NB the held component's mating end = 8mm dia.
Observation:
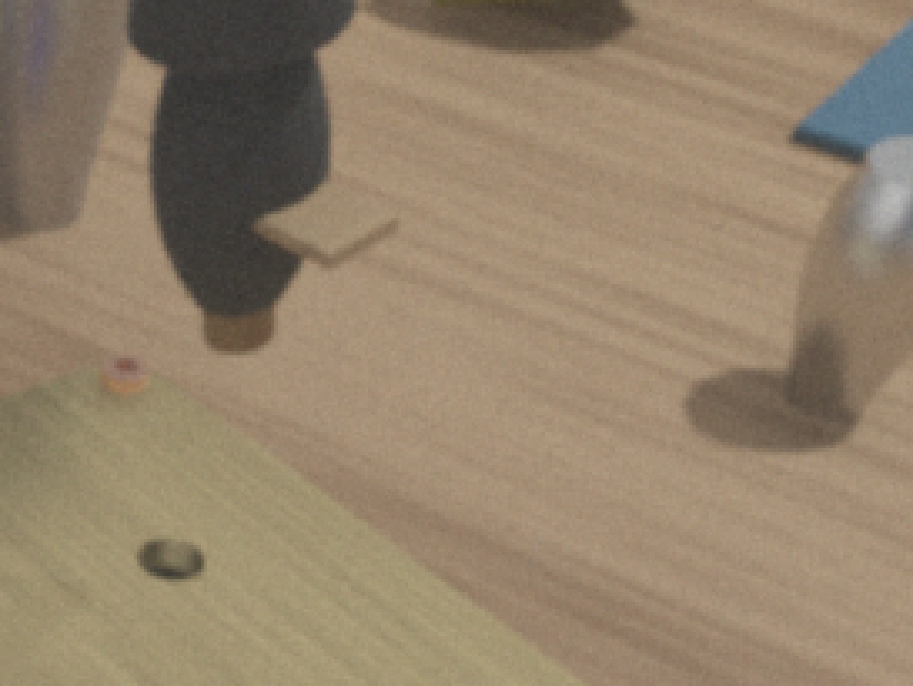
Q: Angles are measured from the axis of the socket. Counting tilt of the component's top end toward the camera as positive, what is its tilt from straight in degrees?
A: 4°
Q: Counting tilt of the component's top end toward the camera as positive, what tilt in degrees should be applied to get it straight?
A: -4°
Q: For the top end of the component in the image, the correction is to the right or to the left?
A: right
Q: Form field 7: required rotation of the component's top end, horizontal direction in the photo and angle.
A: Right, 10°
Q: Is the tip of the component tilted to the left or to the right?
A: The tip is tilted to the right.
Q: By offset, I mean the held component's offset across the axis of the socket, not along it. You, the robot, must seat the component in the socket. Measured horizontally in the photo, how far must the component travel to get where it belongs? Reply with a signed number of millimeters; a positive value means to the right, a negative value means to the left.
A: -2.4 mm
